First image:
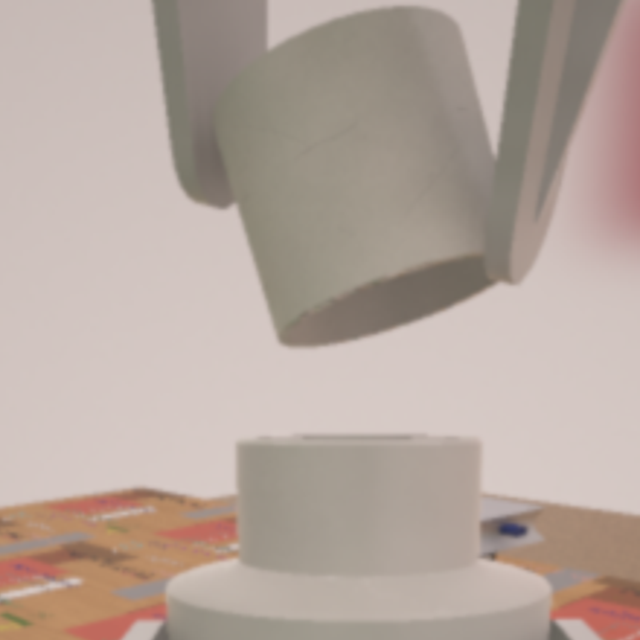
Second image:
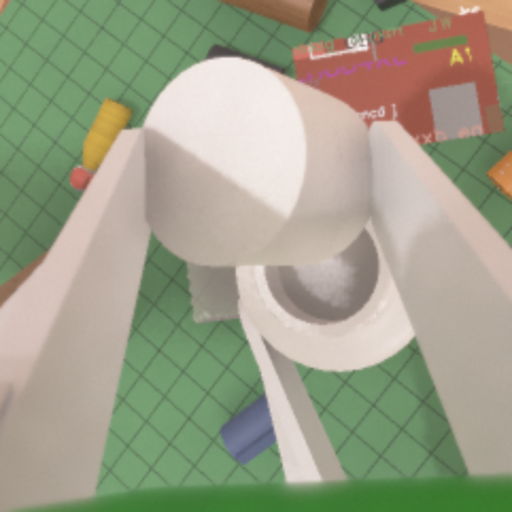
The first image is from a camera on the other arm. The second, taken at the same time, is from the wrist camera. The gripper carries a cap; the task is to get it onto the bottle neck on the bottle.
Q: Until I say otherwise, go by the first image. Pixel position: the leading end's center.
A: (398, 304)
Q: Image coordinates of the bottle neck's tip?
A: (358, 436)
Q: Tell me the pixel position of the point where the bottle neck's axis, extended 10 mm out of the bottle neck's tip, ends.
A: (358, 357)
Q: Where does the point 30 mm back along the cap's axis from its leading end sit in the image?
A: (337, 89)
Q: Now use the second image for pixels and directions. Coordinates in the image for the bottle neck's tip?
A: (320, 265)
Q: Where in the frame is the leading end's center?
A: (299, 177)
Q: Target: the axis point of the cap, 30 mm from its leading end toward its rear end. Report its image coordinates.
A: (214, 160)
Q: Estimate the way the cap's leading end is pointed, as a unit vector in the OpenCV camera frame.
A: [0.55, 0.13, 0.83]
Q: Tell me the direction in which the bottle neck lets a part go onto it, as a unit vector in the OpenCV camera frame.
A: [0.27, 0.16, 0.95]
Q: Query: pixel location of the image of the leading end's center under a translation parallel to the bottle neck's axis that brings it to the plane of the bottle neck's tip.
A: (314, 187)
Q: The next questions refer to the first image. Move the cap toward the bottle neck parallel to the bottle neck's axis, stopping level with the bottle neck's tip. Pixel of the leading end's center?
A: (396, 434)
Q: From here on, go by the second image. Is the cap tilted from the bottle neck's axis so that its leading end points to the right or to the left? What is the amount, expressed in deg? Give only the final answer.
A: Right, 18.0°
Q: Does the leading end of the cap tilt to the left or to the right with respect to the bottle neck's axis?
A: Right
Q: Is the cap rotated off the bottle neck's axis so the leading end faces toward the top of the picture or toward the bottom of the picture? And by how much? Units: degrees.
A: Up, 1.0°
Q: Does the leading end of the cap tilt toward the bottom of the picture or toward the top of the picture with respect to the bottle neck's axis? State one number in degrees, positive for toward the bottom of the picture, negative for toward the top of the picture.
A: -1.0
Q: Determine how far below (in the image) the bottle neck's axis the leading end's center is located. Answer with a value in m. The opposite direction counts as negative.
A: -0.0179
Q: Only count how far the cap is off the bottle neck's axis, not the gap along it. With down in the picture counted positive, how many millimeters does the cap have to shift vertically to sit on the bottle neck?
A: 17.9 mm
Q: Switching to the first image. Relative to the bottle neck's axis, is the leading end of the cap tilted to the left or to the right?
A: Right
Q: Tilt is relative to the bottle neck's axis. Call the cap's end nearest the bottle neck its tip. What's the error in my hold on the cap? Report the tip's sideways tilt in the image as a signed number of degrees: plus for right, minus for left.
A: 17.1°
